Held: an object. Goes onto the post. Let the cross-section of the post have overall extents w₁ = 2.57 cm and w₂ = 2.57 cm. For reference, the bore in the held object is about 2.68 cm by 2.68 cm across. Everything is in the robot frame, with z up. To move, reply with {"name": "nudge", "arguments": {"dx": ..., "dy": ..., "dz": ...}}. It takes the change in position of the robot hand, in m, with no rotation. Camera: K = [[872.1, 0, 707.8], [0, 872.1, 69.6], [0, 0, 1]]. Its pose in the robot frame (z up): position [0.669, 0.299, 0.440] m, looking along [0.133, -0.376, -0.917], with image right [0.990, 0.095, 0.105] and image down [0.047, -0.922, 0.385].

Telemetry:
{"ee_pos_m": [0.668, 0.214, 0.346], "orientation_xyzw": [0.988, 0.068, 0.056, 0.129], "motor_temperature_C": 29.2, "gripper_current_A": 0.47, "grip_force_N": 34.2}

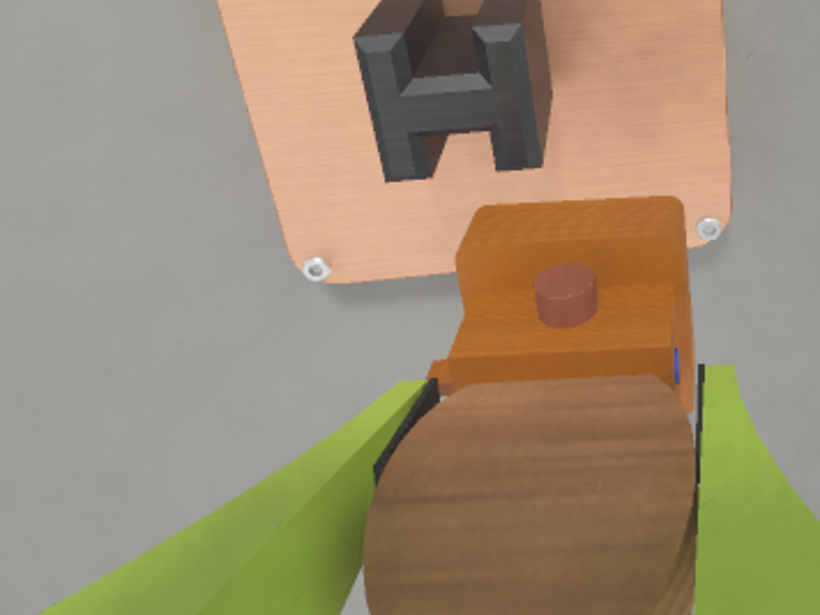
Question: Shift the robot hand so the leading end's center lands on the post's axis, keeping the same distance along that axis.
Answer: {"name": "nudge", "arguments": {"dx": -0.023, "dy": 0.024, "dz": 0.000}}

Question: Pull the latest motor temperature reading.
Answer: 29.2 C

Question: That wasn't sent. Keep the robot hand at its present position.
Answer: {"name": "nudge", "arguments": {"dx": 0.000, "dy": 0.000, "dz": 0.000}}
